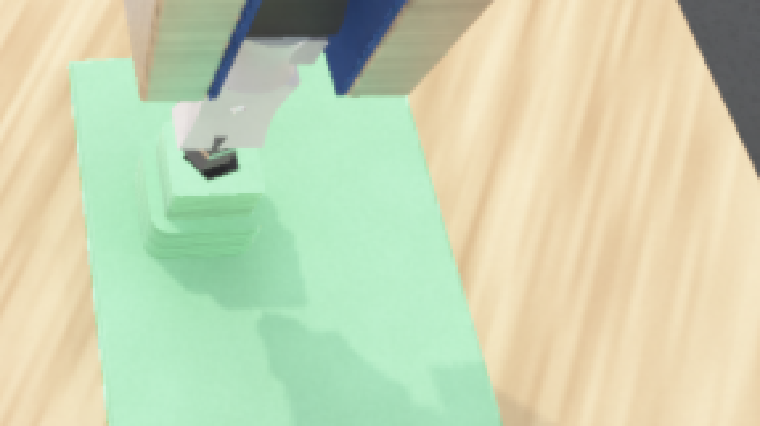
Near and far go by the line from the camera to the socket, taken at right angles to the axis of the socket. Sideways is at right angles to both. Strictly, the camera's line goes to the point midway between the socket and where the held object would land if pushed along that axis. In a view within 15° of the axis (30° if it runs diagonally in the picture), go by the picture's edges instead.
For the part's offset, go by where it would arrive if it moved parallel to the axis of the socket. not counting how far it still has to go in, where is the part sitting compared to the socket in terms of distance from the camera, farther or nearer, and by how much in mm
nearer, 5.1 mm

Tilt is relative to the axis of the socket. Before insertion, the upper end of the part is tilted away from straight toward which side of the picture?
Right

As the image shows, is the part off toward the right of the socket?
No

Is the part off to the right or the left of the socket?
It's off to the left.

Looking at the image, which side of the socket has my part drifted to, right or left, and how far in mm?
Left, 1.1 mm
